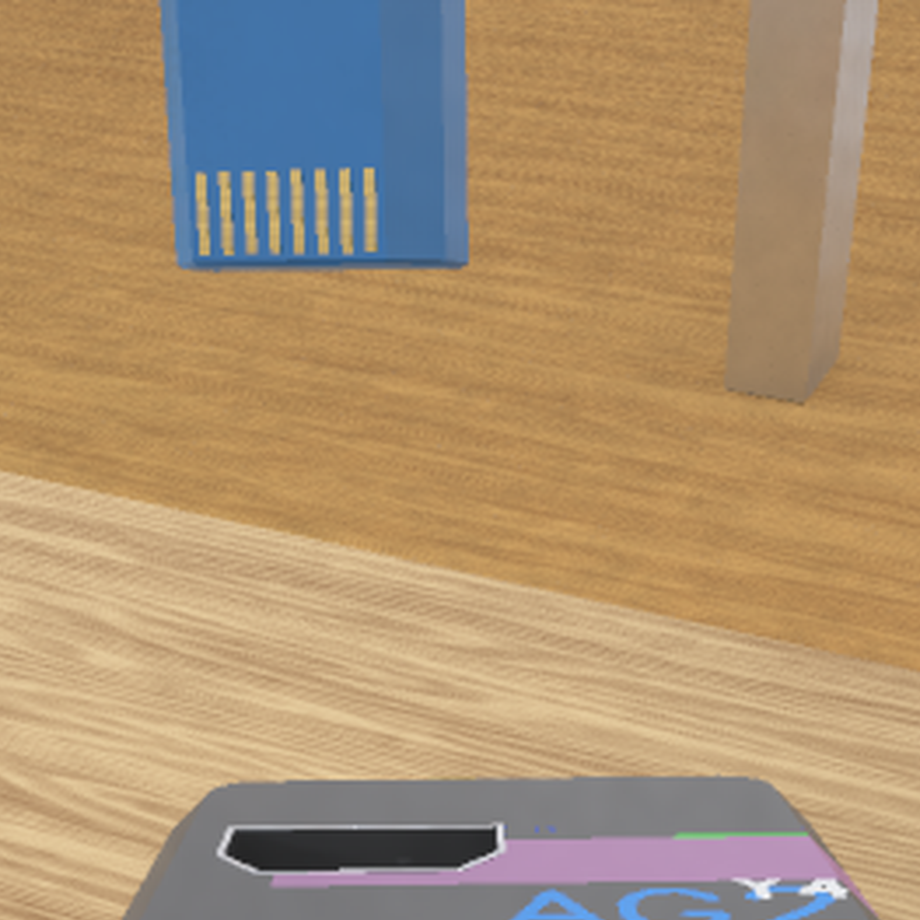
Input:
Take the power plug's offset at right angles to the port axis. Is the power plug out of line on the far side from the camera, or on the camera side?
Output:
On the far side from the camera, 6 mm.

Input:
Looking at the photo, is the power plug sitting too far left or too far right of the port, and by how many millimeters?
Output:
Too far left, 1 mm

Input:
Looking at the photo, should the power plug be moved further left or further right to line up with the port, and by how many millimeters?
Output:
Further right, 1 mm

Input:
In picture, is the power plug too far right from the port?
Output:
No
